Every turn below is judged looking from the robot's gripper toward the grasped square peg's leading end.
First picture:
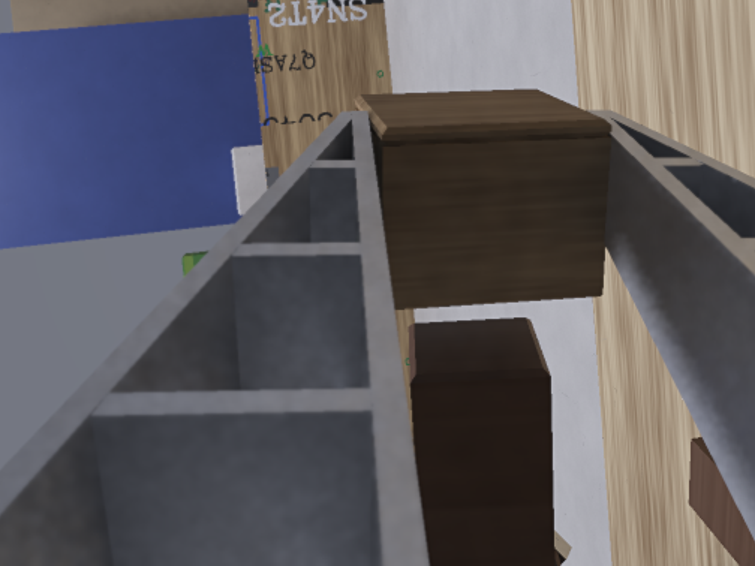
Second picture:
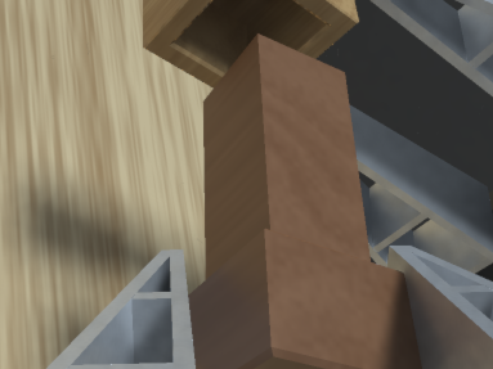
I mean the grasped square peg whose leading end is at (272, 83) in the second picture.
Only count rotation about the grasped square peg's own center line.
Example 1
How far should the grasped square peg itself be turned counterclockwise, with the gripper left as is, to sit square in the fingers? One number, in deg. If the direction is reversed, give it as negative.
+28
